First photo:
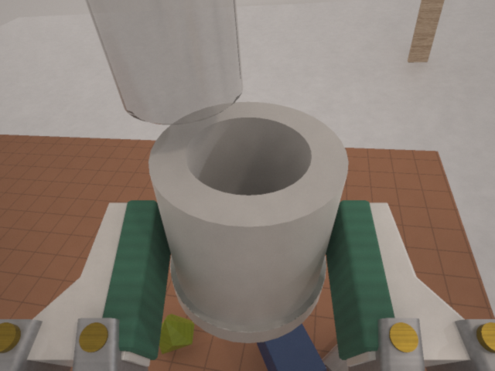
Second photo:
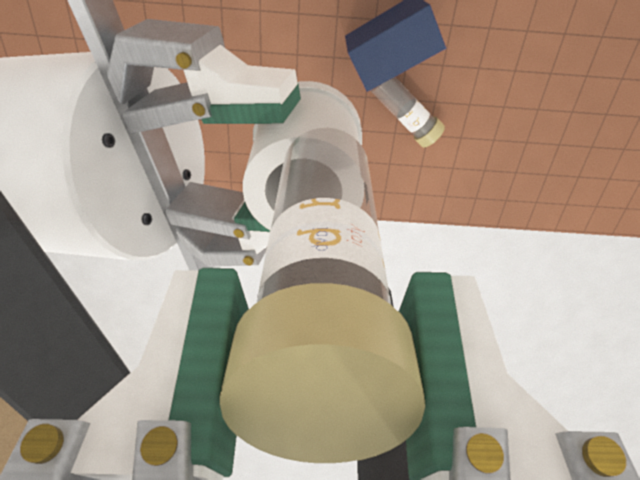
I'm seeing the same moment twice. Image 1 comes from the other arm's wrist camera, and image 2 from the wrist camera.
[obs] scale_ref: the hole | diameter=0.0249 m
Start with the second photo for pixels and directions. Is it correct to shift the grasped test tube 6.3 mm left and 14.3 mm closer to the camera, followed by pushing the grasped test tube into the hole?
No. That move goes the wrong way. Tilt the grasped test tube's rear end 4 deg farther from the camera, pivoting on its leading end. Shift the grasped test tube 6.3 mm left and 14.3 mm farther from the camera. Then guide it straight in.
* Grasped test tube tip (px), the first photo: (184, 95)
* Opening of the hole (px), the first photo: (248, 151)
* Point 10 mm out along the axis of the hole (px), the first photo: (248, 106)
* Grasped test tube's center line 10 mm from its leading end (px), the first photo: (173, 45)
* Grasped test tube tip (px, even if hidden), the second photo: (325, 166)
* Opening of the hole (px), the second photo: (303, 193)
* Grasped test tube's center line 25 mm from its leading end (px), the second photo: (325, 213)
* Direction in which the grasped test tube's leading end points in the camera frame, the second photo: [0.02, -0.59, 0.81]
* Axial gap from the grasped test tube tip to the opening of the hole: 7.4 mm
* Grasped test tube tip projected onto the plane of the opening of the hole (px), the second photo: (325, 154)
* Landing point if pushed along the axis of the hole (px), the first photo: (188, 126)

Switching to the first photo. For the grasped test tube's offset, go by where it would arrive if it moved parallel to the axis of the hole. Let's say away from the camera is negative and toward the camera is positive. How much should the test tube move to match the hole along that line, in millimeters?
+10.1 mm

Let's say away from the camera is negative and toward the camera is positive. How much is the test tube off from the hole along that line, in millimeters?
-10.1 mm
